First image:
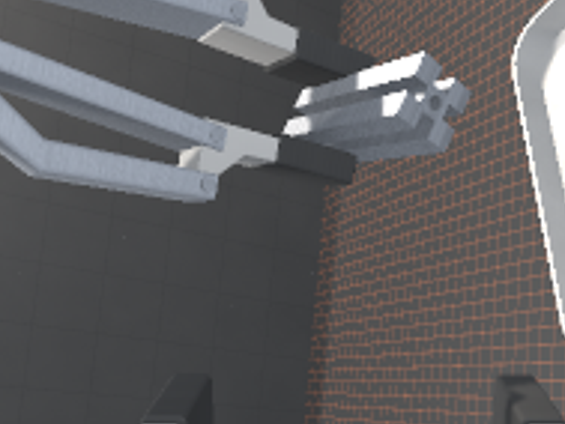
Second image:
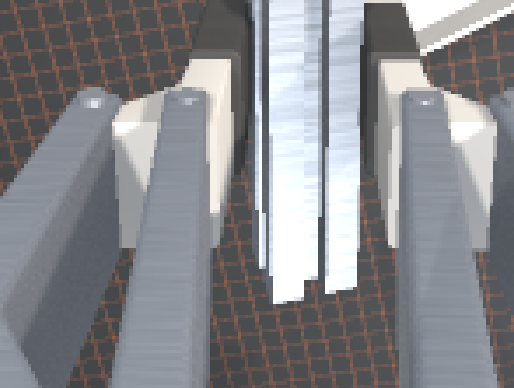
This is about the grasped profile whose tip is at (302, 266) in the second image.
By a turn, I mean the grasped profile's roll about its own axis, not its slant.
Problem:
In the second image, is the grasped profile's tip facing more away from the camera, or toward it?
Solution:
away

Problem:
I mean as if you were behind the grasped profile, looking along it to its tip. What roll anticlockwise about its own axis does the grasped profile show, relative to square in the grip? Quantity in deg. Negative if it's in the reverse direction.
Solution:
17

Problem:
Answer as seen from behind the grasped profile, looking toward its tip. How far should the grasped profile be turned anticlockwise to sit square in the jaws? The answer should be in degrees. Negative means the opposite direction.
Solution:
-17

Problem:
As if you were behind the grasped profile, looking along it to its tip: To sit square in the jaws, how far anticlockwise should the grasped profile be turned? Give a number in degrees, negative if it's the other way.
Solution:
-17
